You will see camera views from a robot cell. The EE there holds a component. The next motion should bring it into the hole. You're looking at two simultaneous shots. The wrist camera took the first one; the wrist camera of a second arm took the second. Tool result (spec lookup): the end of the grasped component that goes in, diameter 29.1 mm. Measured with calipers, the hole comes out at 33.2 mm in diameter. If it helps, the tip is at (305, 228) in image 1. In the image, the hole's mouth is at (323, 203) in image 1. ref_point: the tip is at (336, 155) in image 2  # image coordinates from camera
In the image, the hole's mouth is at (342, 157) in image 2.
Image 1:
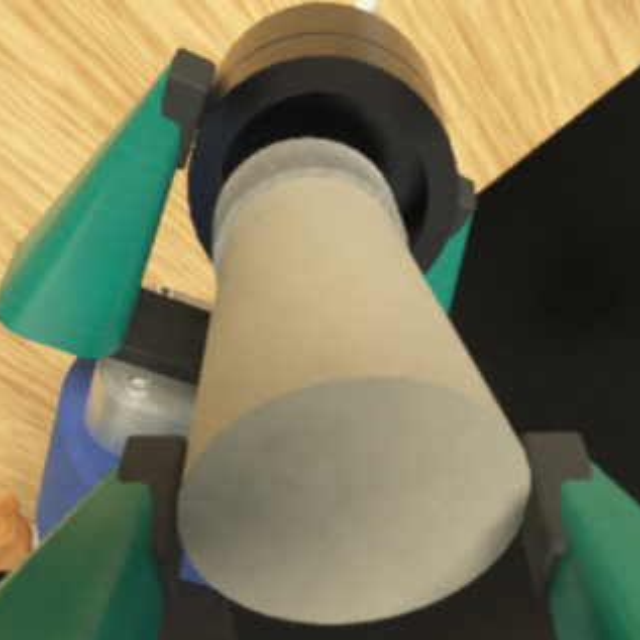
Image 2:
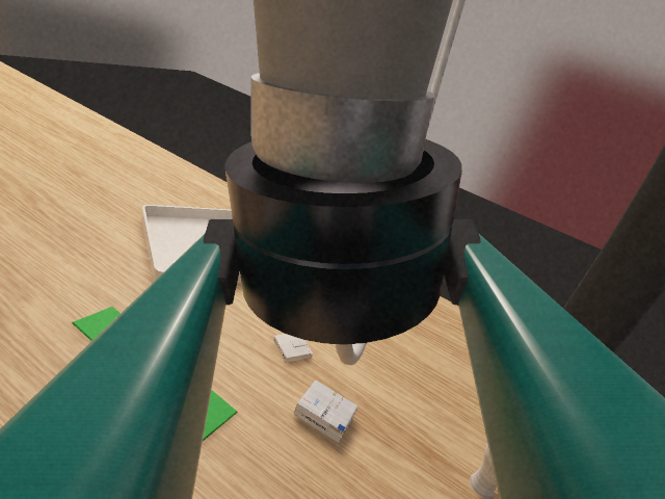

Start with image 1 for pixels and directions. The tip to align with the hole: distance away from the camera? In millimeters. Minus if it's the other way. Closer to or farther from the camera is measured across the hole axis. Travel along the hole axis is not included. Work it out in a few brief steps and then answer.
Image 1: tip at (305, 228), hole at (323, 203)
Image 2: tip at (336, 155), hole at (342, 157)
Let g be the gap along the axis, d the offset away from image 1's camera, and s the offset to the right in image 1
s ≈ -2.7 mm
In image 1 it looks 3.7 mm out along the axis: 0.43 g + 0.9 d + 0.02 s = 3.7
In image 2 it looks 0.4 mm out along the axis: 0.95 g - 0.29 d + 0.12 s = 0.4
Solving: g = 1.8 mm, d = 3.3 mm
Answer: -3.3
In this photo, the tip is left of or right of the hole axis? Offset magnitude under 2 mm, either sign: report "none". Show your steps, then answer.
Tip at (305, 228), hole at (323, 203)
Gap along the axis ≈ 1.8 mm
Pushed straight in, it lands at (305, 222)
Its miss has a component of 16.9 px left
Scale that way ≈ 6.3 px/mm
Offset = 16.9 / 6.3 = 2.7 mm
Answer: left
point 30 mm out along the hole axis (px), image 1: (322, 307)
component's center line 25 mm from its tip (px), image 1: (320, 314)
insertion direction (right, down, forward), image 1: [0.00, -0.72, 0.70]
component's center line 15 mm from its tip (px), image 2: (345, 60)
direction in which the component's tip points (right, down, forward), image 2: [-0.09, 0.87, 0.49]
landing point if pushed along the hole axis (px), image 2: (336, 165)
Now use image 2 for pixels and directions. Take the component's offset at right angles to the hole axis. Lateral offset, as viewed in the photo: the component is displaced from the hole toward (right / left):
Left
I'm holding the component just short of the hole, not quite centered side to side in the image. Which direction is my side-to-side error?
Leftward.
